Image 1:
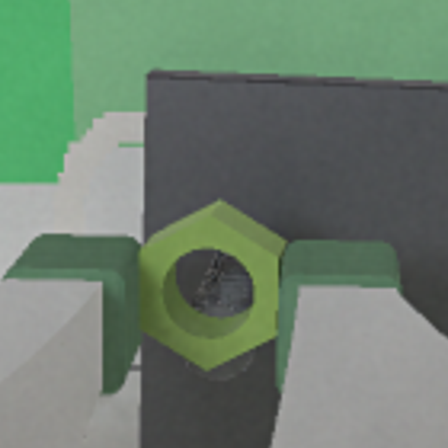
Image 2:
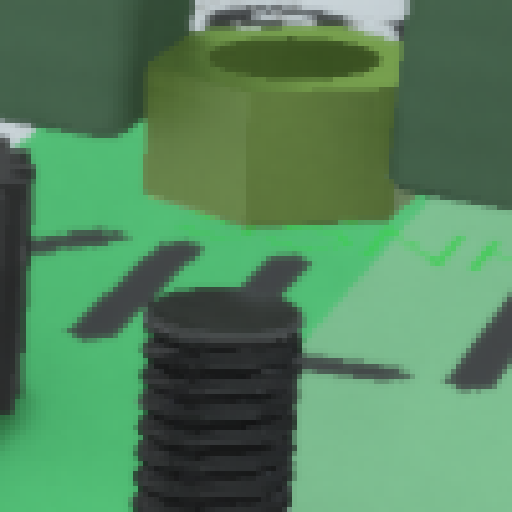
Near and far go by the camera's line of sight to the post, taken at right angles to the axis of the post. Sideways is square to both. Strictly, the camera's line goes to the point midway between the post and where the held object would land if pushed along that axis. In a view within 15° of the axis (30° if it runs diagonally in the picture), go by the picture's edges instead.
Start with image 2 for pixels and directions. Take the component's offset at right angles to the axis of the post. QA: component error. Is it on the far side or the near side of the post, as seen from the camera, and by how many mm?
Far side, 7.5 mm
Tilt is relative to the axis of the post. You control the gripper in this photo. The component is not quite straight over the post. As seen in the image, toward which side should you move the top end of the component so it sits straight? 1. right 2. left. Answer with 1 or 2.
1
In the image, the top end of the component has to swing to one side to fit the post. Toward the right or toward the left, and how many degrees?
Toward the right, 2°
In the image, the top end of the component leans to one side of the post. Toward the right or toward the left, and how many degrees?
Toward the left, 2°
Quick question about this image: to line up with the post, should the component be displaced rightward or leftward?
It should be displaced leftward.
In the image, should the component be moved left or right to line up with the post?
Left
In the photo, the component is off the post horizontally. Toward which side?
The right side
